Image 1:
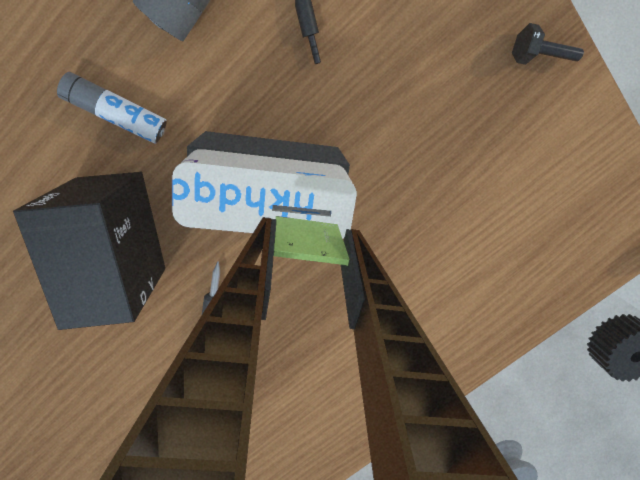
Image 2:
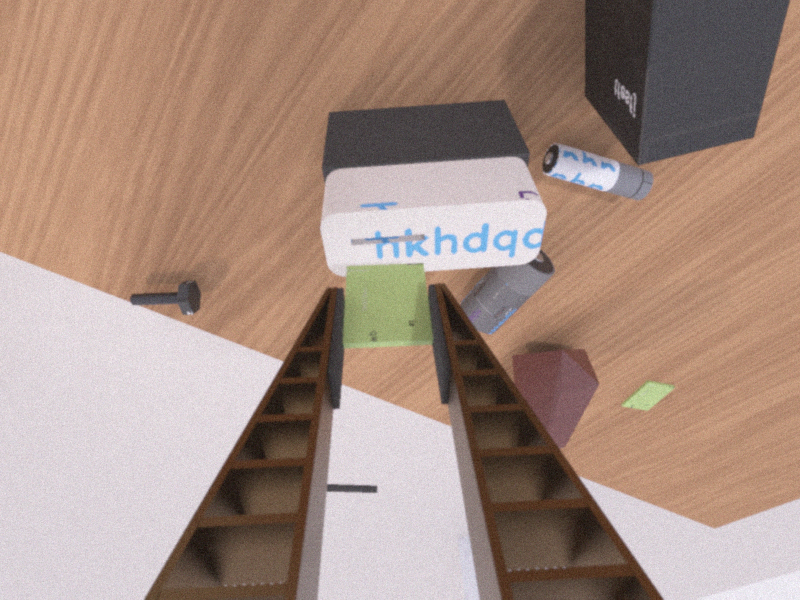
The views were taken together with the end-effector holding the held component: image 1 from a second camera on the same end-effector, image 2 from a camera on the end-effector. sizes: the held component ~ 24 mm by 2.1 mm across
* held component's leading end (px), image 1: (306, 222)
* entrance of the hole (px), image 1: (302, 210)
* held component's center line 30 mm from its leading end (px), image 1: (311, 255)
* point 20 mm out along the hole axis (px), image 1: (304, 228)
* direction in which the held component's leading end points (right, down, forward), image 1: [-0.08, -0.38, 0.92]
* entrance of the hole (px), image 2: (387, 239)
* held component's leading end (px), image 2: (385, 266)
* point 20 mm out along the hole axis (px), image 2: (389, 280)
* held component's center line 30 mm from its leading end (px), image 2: (388, 338)
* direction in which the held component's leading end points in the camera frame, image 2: [-0.05, -0.70, 0.71]
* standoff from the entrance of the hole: 13.4 mm
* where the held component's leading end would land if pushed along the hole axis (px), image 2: (384, 240)
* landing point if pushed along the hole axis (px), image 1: (304, 211)

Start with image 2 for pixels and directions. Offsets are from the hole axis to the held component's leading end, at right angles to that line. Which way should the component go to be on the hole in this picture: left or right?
right

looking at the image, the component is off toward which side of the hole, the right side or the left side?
the left side

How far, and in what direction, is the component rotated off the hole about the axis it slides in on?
2 degrees clockwise

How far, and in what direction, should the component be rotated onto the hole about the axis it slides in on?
2 degrees counterclockwise
